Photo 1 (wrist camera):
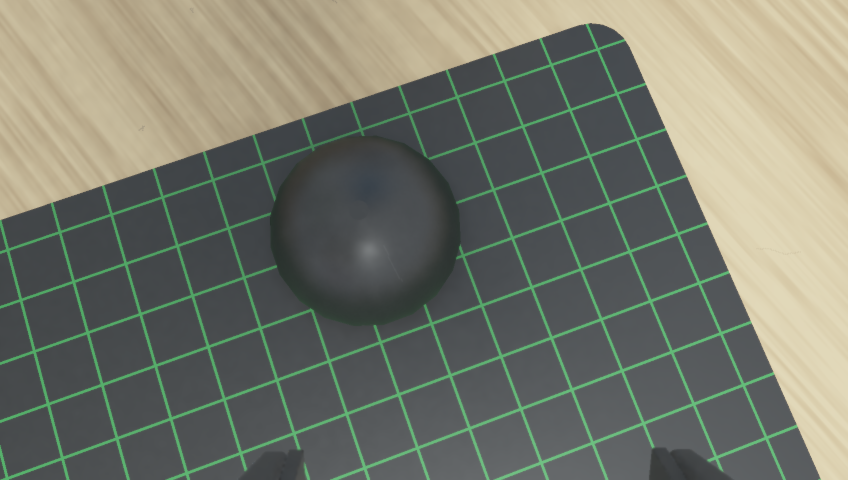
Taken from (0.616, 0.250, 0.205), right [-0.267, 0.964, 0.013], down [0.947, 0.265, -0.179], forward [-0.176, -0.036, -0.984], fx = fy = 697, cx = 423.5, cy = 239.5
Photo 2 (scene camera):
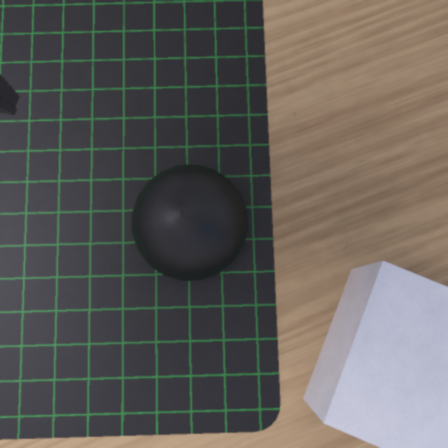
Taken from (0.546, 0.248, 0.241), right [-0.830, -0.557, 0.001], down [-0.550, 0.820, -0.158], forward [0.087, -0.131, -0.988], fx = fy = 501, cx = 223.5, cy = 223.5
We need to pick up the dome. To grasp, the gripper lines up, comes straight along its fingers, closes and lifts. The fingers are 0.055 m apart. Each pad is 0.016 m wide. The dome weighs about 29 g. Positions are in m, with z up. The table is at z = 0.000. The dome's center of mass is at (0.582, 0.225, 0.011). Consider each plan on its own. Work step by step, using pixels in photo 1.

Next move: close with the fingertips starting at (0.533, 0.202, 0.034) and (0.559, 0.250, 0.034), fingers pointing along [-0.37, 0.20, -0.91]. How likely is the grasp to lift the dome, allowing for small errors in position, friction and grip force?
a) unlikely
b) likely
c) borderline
Open fingertips: (326, 9) and (478, 147)
Their height above the table: 0.034 m
Way in: clear.
Between the pads: nothing. They close 0.013 m to the side of it.
Answer: a

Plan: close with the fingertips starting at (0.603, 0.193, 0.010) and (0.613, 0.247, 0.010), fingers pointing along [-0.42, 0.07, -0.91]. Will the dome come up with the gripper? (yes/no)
Open fingertips: (232, 266) and (407, 351)
Their height above the table: 0.010 m
Way in: clear.
The fingers overlap it by 0.005 m from their tips.
They meet a corner or a slope.
That's too steep for friction to hold.
Answer: no
